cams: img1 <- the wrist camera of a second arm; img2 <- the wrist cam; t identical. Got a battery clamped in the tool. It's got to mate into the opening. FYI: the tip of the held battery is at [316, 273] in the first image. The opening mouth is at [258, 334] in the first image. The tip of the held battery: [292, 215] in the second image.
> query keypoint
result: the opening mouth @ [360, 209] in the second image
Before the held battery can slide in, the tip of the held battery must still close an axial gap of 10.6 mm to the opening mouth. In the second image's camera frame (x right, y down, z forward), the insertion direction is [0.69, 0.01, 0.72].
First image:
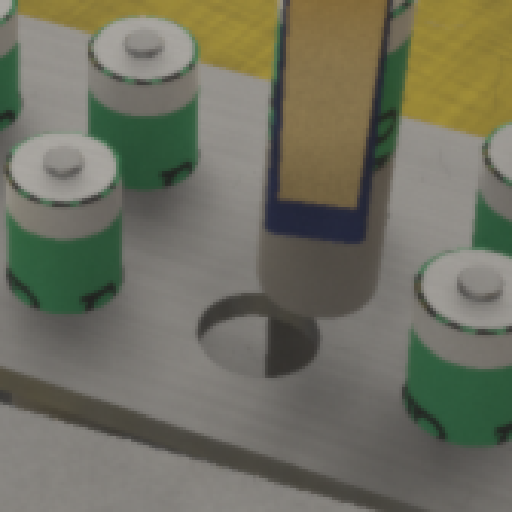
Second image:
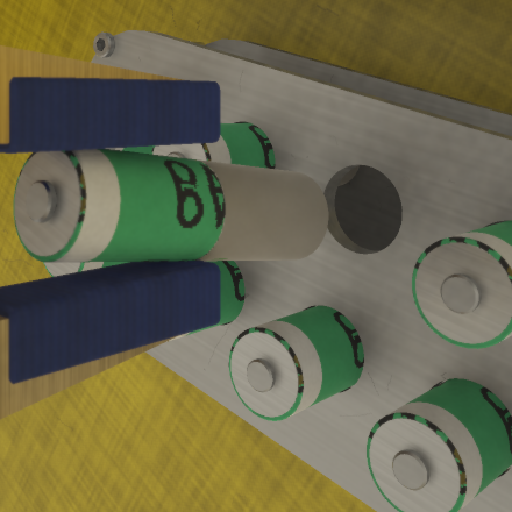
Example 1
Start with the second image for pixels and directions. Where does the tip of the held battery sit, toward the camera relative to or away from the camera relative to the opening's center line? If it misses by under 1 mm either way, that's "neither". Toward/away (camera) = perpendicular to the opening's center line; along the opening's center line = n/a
away
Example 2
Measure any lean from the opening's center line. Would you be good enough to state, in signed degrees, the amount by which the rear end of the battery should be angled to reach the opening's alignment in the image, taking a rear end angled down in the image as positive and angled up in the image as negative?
+8°
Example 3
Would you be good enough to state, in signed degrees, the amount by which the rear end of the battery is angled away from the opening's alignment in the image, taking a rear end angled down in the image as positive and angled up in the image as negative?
-8°
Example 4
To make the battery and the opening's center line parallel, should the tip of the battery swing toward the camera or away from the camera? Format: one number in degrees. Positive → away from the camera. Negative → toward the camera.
0
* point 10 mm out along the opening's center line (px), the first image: [261, 274]
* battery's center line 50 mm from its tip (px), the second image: [45, 201]
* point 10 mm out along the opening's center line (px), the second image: [328, 215]
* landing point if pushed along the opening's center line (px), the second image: [327, 209]
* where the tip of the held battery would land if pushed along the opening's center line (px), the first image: [312, 337]
